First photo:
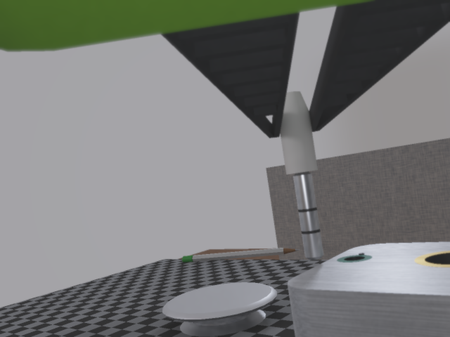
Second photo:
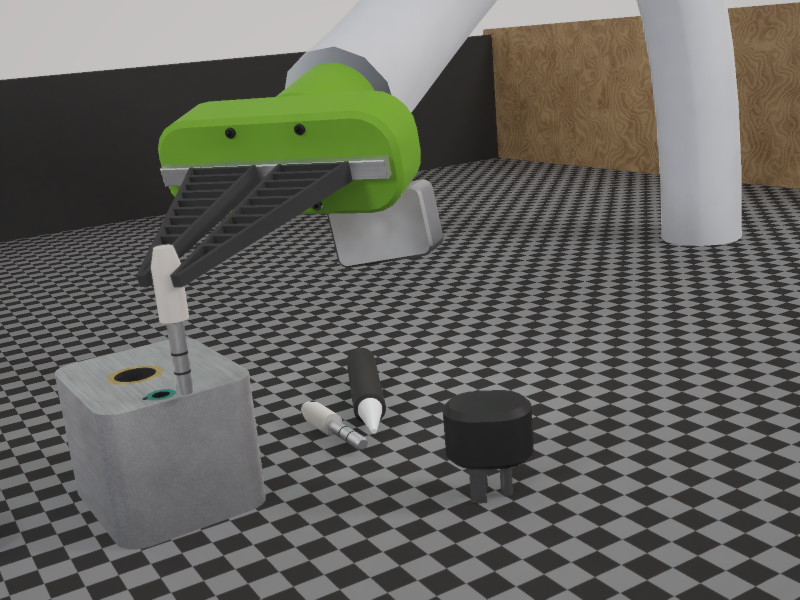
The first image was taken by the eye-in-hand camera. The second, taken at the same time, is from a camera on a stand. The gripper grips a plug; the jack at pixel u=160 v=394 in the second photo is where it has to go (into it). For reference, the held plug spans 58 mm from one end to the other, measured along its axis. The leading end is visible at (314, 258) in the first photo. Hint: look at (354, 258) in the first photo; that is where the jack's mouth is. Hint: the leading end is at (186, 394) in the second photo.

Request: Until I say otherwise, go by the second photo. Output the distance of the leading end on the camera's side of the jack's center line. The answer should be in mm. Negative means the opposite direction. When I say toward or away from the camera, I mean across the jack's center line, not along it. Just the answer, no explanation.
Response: +9.2

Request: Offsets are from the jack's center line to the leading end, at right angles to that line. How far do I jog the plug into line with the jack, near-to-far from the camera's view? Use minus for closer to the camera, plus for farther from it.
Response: +9.2 mm
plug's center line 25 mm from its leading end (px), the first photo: (304, 186)
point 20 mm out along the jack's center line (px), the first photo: (345, 200)
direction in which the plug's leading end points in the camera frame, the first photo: [0.14, 0.99, -0.01]
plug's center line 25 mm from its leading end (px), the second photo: (176, 332)
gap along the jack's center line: 1.5 mm
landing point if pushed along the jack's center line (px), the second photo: (186, 398)
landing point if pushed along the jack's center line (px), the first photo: (315, 262)

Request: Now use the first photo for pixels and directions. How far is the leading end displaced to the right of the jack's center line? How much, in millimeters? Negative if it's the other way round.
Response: -13.0

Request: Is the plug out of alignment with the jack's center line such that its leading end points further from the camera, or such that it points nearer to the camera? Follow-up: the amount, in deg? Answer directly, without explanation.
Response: 0°

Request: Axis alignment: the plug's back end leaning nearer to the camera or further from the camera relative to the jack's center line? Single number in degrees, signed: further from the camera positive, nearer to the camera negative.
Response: 0
